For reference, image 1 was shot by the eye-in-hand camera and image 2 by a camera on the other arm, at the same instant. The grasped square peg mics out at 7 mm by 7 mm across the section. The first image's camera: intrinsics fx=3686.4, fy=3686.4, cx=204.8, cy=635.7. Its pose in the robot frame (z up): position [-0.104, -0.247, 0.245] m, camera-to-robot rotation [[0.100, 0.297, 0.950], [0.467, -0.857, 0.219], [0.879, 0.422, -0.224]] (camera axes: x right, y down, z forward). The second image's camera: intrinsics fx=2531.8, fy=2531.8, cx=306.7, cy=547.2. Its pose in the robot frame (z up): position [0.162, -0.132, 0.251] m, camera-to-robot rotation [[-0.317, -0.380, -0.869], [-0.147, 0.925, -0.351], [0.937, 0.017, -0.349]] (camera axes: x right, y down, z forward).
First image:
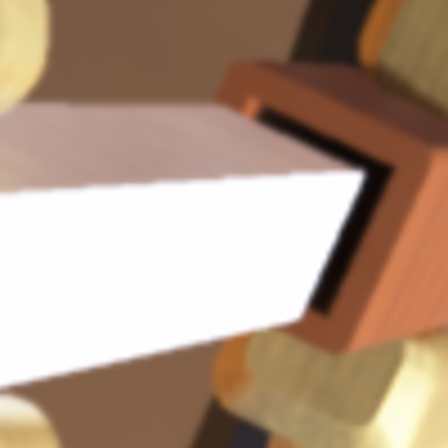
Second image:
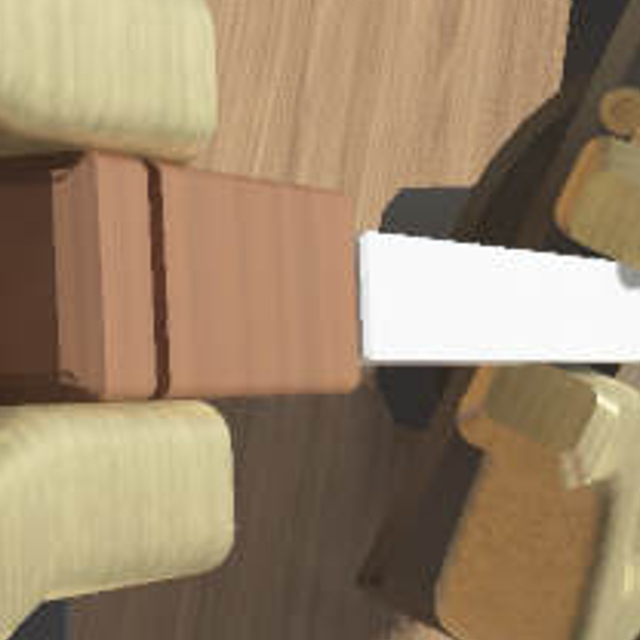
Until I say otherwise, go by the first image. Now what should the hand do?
It's lined up and straight, so guide it straight in.
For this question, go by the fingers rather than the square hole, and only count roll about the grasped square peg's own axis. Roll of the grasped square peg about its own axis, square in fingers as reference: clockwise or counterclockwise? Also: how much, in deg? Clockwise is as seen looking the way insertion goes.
clockwise, 27.7 degrees
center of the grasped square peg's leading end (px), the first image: (261, 211)
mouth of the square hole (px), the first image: (288, 207)
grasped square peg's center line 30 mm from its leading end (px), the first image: (66, 231)
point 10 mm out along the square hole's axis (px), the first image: (234, 212)
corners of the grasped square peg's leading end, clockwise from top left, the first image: (224, 106), (364, 173), (298, 317), (161, 249)
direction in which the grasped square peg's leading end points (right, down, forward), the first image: [0.25, -0.13, 0.96]
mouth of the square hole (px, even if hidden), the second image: (262, 297)
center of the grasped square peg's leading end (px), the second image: (308, 299)
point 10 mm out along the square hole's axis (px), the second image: (334, 301)
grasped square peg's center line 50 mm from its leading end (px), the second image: (578, 313)
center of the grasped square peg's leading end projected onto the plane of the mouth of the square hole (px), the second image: (265, 297)
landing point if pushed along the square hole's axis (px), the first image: (291, 208)
